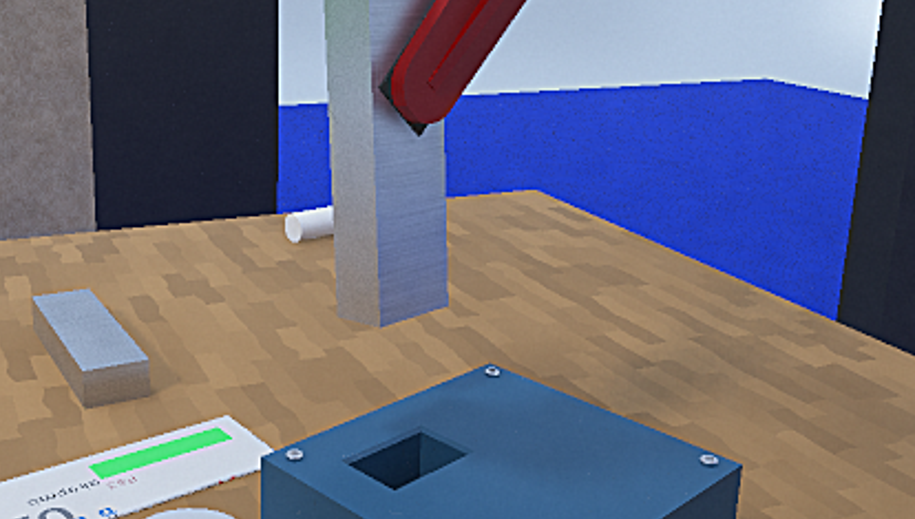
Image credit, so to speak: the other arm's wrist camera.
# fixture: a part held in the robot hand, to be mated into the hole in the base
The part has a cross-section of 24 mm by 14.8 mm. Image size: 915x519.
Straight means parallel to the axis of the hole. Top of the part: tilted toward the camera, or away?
Away

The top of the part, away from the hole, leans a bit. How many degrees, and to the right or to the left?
4° to the left

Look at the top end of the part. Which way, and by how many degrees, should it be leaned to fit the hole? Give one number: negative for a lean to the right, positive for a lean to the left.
-4°

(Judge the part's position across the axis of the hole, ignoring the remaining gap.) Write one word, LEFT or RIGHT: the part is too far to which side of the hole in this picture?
LEFT

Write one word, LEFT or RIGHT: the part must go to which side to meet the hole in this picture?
RIGHT

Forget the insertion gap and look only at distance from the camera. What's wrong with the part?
Too far from the camera.

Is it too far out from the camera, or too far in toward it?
Too far out from the camera, 23.1 mm.
